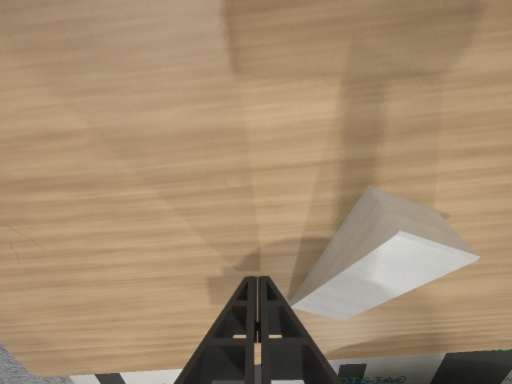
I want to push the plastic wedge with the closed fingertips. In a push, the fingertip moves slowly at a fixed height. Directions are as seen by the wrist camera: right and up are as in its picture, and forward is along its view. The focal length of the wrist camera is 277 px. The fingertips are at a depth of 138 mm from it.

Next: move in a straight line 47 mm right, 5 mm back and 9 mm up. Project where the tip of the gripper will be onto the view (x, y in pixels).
(356, 272)

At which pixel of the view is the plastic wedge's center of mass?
(372, 261)

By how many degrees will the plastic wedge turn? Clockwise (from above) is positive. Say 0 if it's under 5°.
-18
